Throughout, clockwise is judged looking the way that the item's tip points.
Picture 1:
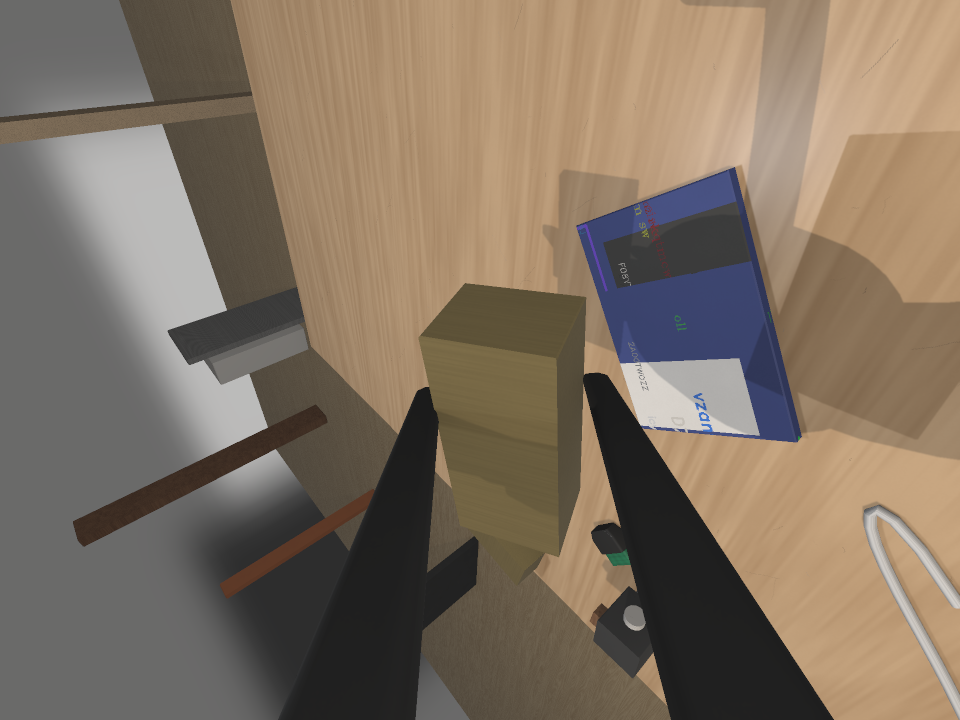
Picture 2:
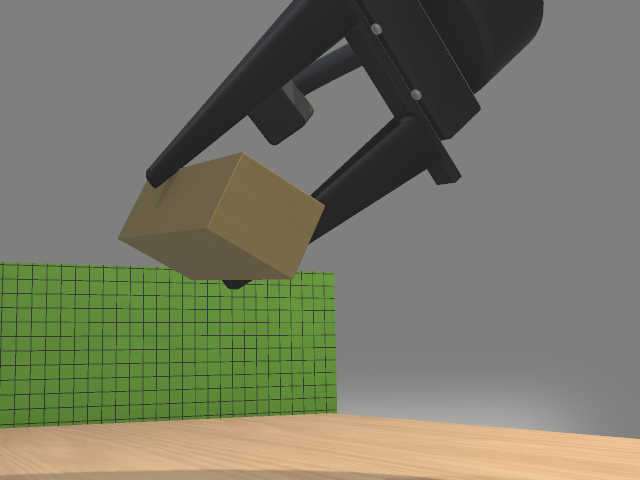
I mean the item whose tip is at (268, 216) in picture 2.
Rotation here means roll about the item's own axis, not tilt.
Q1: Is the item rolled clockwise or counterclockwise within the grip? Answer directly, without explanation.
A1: Clockwise
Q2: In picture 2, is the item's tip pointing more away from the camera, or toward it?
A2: Toward
